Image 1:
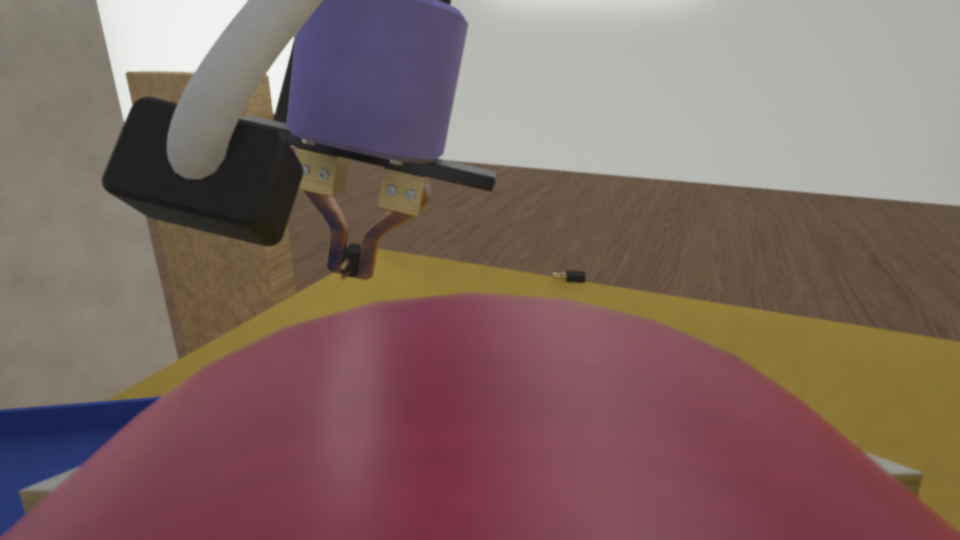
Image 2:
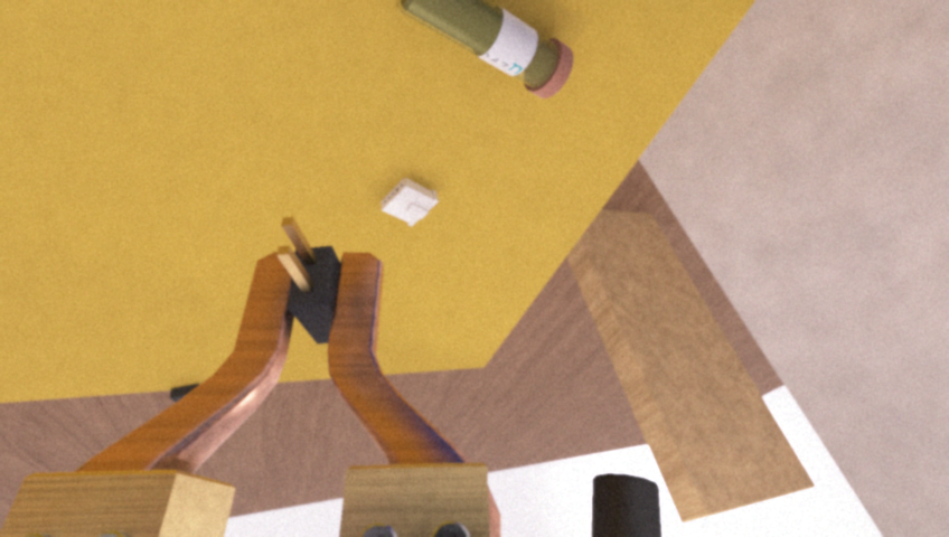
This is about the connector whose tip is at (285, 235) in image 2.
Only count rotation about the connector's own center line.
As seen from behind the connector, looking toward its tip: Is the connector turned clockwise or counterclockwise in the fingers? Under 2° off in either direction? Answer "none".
clockwise

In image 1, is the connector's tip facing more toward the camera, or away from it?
toward

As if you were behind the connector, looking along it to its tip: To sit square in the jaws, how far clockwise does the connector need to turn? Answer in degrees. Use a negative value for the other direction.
-5
